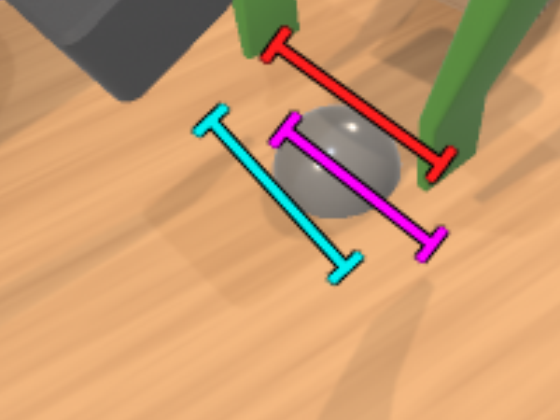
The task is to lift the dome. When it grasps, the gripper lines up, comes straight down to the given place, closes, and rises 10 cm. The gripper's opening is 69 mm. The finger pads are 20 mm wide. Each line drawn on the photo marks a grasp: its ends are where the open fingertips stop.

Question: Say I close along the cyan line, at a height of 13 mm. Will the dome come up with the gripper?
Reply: No.
